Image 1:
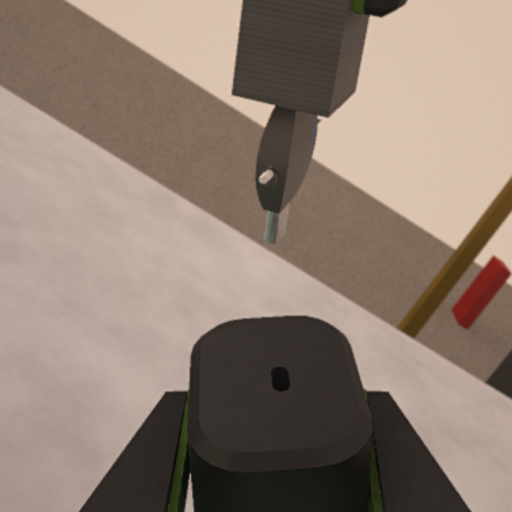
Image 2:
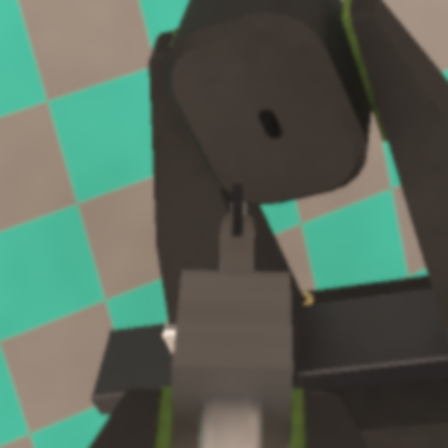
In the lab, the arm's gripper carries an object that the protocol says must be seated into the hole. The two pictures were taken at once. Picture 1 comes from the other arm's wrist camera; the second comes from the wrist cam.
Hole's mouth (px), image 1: [280, 378]
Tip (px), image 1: [274, 236]
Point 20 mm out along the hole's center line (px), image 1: [278, 257]
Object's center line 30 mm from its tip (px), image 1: [309, 13]
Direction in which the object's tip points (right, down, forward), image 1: [-0.14, 0.92, 0.37]
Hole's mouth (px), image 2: [270, 124]
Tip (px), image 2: [238, 213]
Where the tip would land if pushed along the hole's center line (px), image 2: [263, 114]
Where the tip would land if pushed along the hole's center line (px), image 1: [276, 370]
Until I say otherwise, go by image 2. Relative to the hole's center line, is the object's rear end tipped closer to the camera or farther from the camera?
Closer
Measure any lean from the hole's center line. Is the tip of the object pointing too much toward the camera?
No
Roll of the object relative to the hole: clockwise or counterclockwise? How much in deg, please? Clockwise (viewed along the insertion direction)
Clockwise, 24°
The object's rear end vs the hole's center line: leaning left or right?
Right
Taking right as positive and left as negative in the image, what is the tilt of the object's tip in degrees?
-7°
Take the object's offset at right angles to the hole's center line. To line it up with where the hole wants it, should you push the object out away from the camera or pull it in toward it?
Push out
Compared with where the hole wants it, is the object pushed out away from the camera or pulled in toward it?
Pulled in
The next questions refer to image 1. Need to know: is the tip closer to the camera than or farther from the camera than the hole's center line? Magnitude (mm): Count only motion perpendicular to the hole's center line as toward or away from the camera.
Farther, 1.8 mm
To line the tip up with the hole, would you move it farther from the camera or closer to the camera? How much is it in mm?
Closer, 1.8 mm
